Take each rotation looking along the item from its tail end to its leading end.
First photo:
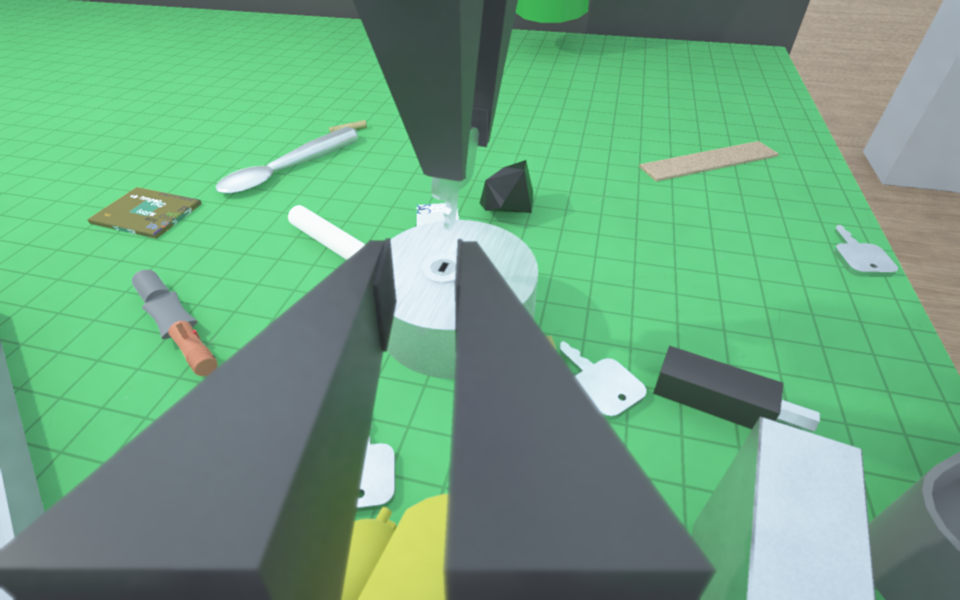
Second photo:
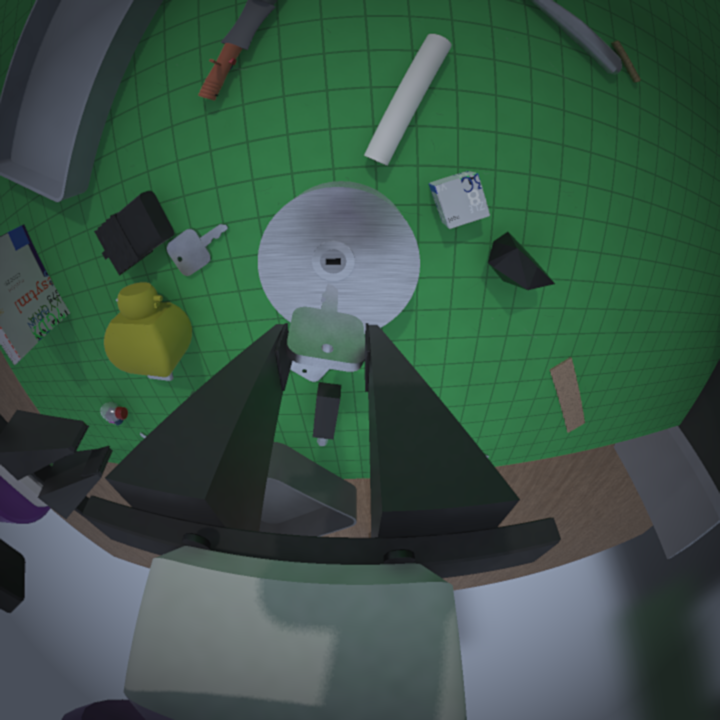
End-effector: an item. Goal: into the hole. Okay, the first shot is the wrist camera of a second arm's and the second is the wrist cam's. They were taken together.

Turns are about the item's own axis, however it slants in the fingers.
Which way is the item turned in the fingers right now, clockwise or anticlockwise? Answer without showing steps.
Clockwise
